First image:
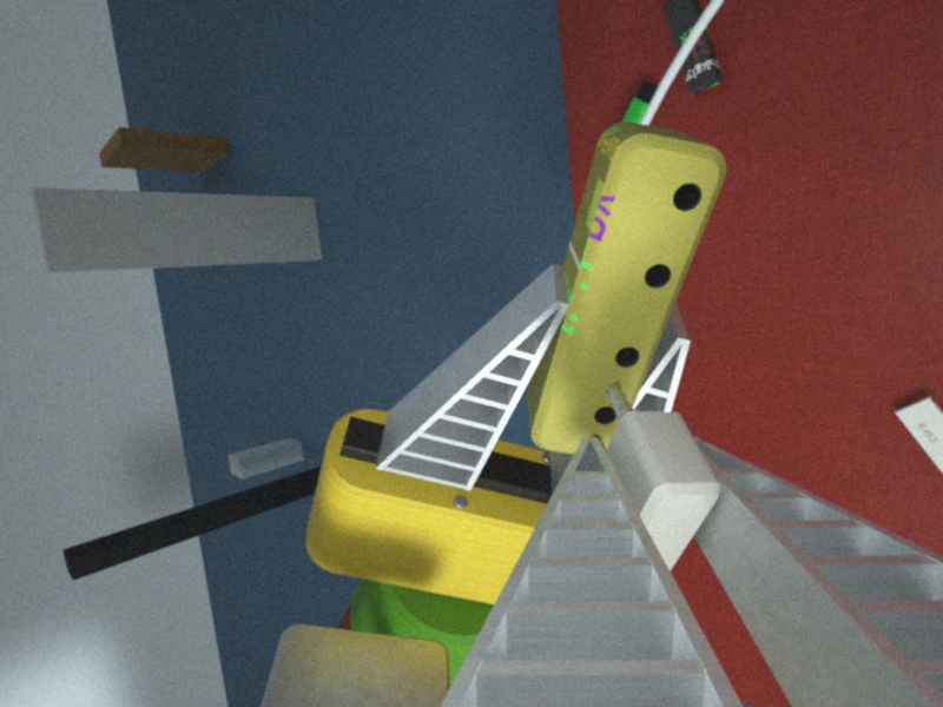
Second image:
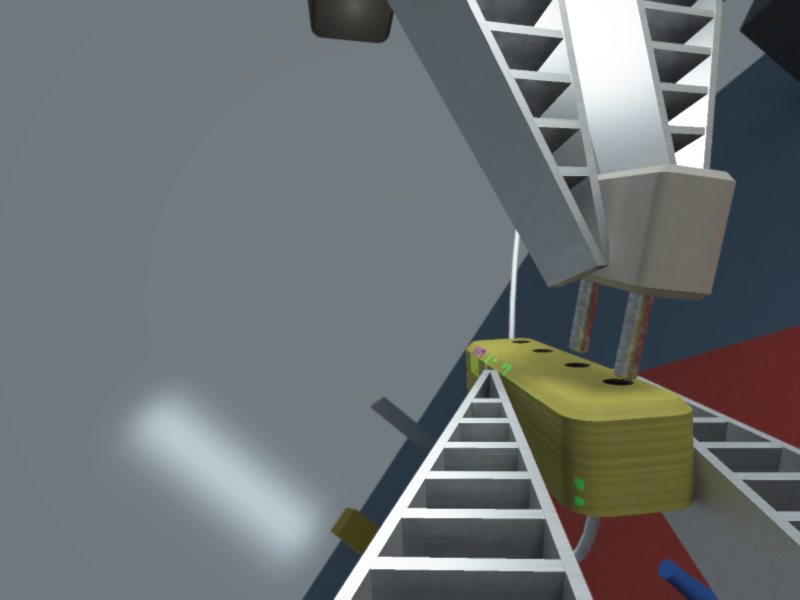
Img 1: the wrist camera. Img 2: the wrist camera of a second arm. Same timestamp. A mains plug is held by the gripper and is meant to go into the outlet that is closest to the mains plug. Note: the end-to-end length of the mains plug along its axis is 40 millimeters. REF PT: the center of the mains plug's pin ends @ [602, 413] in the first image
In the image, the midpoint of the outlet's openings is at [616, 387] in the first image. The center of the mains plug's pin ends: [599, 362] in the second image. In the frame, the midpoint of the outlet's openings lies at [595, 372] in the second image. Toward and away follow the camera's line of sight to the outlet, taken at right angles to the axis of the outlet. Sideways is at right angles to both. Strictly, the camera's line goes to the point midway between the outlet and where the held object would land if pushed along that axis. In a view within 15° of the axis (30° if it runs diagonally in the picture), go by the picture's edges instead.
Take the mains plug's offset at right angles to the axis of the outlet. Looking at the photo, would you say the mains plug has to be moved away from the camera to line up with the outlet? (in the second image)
Yes
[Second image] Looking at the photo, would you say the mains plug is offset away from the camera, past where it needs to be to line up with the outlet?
No
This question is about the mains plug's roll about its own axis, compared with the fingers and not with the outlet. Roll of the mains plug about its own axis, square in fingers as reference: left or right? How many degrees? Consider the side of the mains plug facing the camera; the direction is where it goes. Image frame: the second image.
10 degrees left
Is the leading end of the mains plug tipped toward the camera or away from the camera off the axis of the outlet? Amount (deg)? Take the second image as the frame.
2 degrees away
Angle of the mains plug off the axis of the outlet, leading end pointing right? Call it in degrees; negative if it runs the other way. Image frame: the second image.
-11
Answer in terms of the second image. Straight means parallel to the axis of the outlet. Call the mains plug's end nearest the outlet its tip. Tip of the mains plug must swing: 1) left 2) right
2
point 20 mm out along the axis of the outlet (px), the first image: [633, 434]
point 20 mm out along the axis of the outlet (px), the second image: [593, 288]
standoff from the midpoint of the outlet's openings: 0.004 m
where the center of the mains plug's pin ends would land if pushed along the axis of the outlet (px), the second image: [599, 379]
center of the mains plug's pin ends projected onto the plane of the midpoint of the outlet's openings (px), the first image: [600, 405]
